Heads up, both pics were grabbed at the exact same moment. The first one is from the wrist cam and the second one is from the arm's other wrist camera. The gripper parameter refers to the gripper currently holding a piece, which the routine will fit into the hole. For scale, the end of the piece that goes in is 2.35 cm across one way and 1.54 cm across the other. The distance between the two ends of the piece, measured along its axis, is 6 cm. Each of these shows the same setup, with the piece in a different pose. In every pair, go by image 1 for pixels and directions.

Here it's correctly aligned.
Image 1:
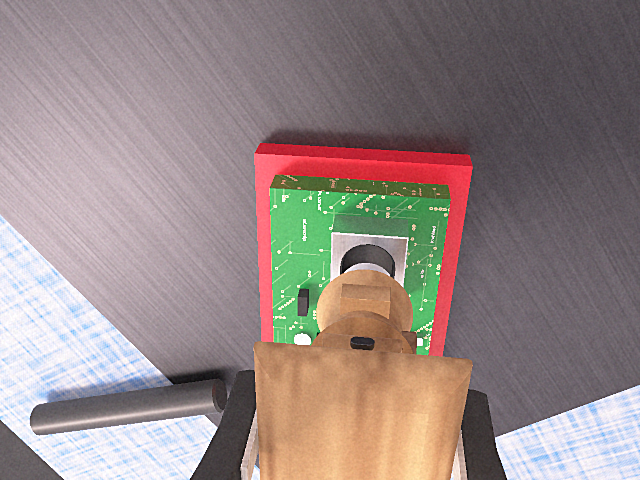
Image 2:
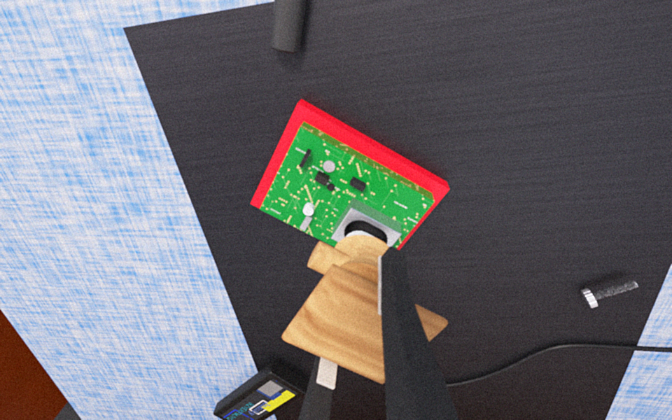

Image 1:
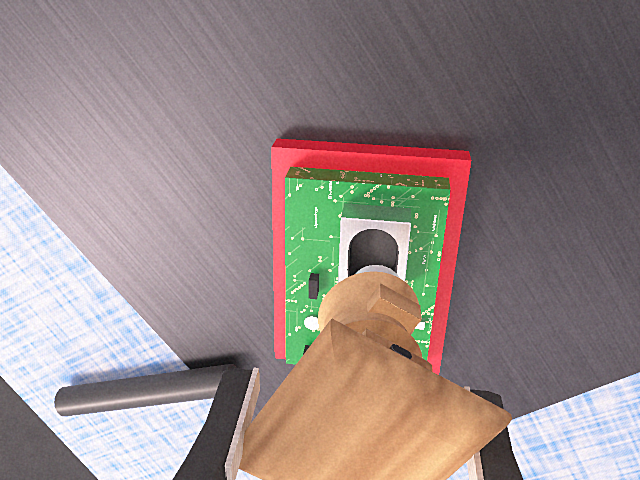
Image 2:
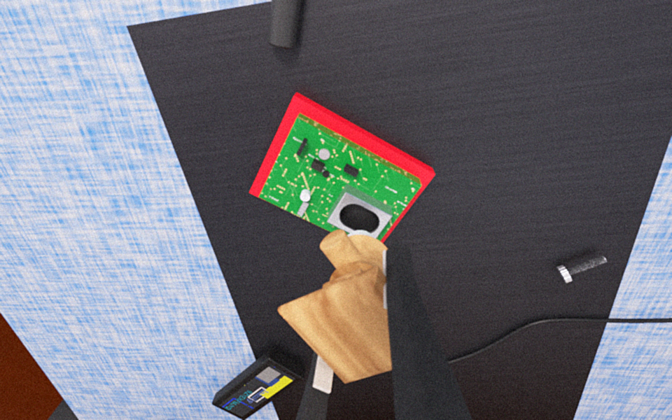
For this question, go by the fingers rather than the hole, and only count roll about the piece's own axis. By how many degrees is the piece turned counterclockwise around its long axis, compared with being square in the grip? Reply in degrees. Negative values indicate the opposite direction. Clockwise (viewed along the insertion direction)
-28.8
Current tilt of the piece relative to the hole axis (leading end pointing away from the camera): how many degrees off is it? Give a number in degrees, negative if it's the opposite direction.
-2.0
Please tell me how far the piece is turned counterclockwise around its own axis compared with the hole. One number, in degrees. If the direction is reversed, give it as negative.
-28.8
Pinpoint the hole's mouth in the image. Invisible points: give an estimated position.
[372, 261]
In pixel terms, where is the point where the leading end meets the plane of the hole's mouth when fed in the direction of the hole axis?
[373, 253]
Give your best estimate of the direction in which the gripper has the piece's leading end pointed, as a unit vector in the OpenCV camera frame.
[0.11, -0.50, 0.86]
